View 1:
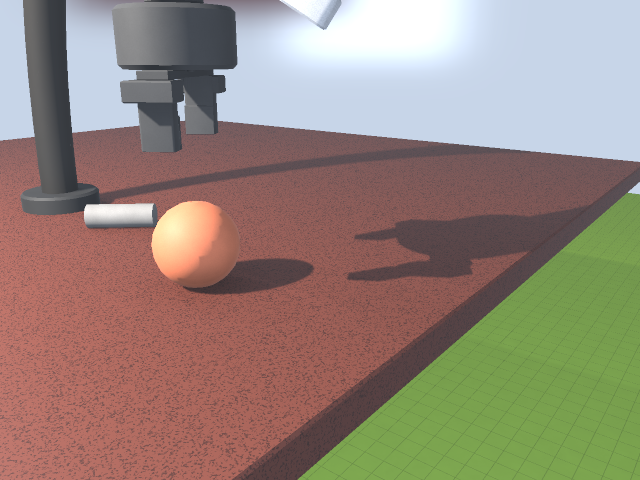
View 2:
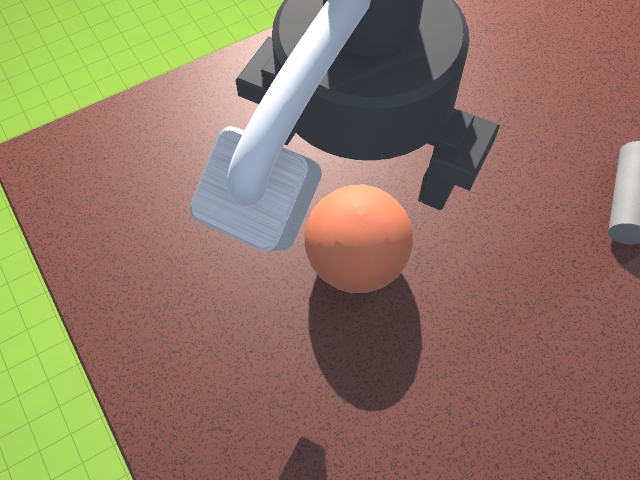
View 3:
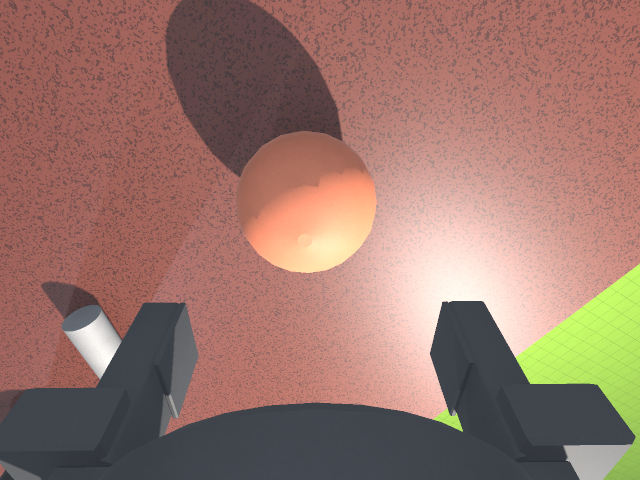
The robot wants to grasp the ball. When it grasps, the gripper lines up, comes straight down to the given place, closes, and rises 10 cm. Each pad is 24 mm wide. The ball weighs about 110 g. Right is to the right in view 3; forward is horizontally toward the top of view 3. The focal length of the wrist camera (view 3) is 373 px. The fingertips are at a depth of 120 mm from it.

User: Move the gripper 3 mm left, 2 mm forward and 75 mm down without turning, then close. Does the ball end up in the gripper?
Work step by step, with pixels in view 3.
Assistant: Open fingertips: (226, 212) and (387, 212)
Their height above the table: 43 mm
Way in: clear.
The fingers overlap it by 26 mm from their tips.
Width at the pads: 66 mm
Once gripped, the pads press on it about 10° from head-on.
Weight: about 110 g
Center of mass: (306, 203), 1 mm horizontally from the middle of where it's gripped
The pads can hold that.
Answer: Yes

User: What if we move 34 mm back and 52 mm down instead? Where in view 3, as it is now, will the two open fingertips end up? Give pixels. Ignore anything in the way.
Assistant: (235, 300) and (394, 299)

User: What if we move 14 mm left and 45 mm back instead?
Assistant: (177, 412) and (380, 411)

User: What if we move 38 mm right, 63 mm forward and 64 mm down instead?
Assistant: (309, 83) and (516, 84)

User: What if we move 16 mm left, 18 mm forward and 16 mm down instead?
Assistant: (149, 255) and (383, 254)
